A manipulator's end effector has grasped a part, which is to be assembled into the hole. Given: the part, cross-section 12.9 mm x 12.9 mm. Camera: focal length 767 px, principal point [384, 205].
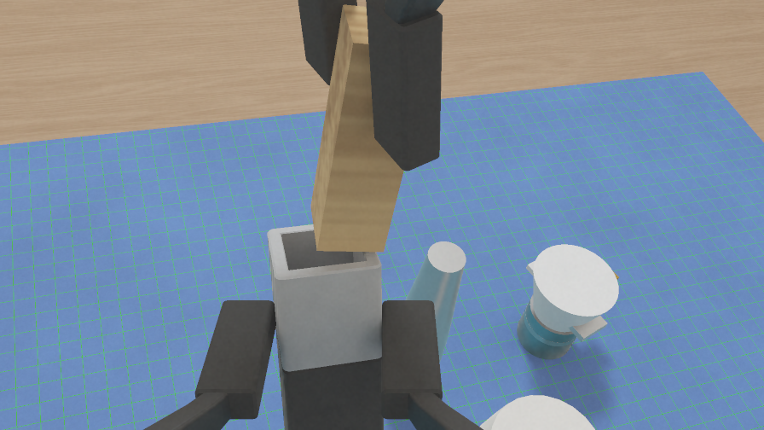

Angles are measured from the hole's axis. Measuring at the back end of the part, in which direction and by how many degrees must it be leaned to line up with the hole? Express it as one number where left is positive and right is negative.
+9.9°

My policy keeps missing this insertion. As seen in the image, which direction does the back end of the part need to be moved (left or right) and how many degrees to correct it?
Left, 9.9 degrees

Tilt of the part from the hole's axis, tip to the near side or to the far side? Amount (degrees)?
far side, 13.8°

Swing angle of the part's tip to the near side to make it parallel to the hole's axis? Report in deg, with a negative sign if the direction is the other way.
13.8

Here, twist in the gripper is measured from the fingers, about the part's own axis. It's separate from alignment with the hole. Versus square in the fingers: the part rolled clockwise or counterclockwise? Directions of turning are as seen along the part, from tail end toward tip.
clockwise

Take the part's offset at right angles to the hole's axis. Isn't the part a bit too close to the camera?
No

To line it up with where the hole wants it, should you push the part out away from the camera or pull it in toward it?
Pull in

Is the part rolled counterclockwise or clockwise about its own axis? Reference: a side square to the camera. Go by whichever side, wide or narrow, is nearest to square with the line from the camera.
counterclockwise
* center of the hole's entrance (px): [322, 246]
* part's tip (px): [346, 228]
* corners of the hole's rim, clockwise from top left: [280, 233], [352, 225], [366, 260], [288, 269]
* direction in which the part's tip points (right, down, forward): [-0.18, 0.76, 0.62]
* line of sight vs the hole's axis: 60.8°
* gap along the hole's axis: 3.2 mm
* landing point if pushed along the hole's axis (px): [346, 243]
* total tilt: 16.9°
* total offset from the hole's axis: 5.0 mm
